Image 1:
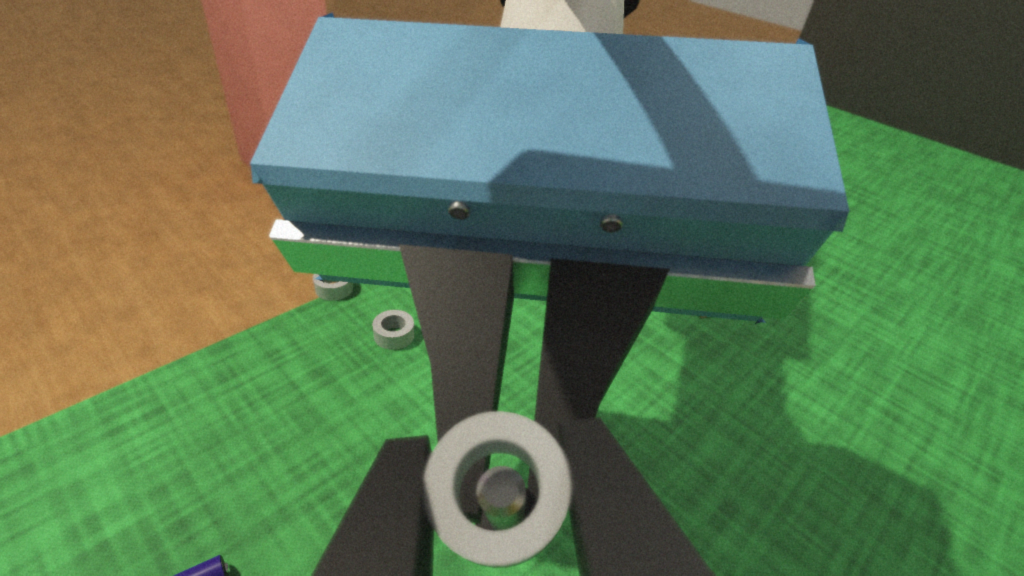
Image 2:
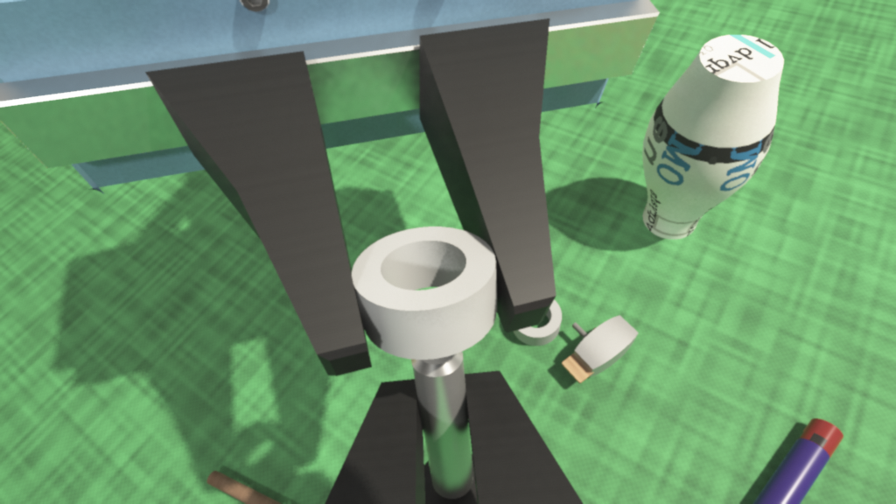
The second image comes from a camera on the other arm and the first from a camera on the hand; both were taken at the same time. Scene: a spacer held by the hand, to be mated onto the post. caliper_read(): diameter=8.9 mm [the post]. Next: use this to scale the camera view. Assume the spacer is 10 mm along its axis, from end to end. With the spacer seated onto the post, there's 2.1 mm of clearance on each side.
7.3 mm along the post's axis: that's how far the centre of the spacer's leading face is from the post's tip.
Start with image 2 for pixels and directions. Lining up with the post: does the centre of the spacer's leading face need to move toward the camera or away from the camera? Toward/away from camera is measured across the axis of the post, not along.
Toward

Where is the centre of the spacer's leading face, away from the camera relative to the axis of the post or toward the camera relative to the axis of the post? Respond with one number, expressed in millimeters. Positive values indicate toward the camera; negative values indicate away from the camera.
-1.8

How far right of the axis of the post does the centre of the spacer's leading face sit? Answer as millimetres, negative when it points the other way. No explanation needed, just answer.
-0.2

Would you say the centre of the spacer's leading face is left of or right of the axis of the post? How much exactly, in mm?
0.2 mm left

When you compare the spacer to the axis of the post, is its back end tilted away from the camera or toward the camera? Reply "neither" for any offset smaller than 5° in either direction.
neither
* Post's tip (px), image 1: (500, 489)
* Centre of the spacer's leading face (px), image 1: (499, 493)
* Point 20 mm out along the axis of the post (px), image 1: (494, 467)
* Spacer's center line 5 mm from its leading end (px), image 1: (498, 488)
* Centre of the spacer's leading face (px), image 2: (429, 311)
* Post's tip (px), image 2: (436, 351)
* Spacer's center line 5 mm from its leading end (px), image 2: (426, 287)
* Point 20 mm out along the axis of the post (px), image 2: (423, 253)
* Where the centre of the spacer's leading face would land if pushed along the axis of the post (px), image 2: (434, 344)
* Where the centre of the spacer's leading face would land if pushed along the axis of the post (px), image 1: (501, 500)
